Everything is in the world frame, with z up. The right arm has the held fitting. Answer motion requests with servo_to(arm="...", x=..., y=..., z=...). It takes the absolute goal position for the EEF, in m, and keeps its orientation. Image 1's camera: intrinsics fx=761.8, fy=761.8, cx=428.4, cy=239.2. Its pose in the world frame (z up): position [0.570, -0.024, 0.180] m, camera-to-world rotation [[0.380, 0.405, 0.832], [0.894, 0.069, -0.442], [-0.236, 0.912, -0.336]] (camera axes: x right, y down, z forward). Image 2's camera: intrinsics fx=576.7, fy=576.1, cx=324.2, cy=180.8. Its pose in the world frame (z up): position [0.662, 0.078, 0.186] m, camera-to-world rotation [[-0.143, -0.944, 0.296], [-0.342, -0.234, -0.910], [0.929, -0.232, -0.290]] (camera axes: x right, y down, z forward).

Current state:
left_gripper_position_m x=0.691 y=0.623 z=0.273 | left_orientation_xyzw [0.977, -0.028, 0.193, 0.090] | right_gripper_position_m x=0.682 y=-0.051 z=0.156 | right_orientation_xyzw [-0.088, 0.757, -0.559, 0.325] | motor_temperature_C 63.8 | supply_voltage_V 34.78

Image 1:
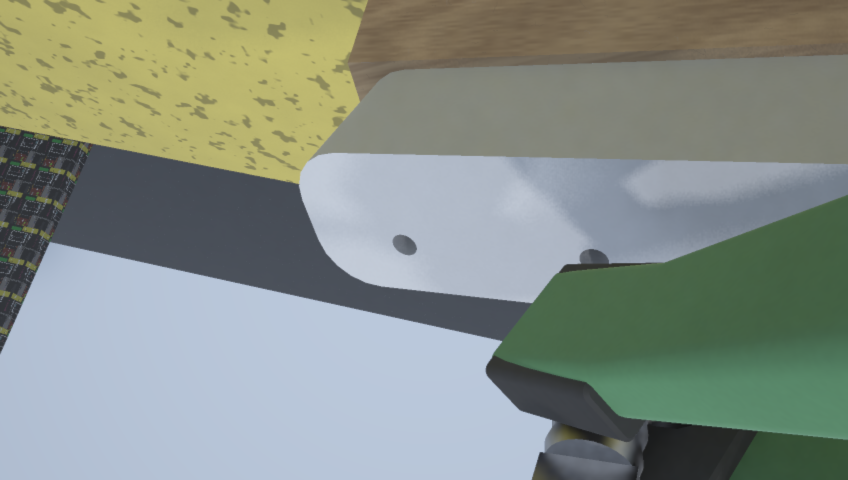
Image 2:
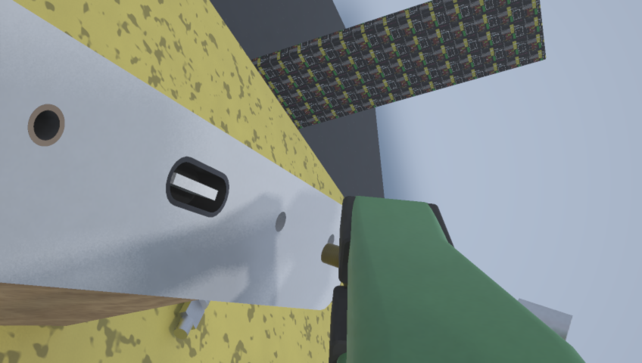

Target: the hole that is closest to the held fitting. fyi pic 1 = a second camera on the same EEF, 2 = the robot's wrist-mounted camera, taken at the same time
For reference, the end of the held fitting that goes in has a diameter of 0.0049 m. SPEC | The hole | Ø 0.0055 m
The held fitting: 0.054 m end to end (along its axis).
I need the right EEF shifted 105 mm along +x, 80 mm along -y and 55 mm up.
servo_to(arm="right", x=0.787, y=-0.131, z=0.211)

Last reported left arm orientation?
[0.977, -0.028, 0.193, 0.090]
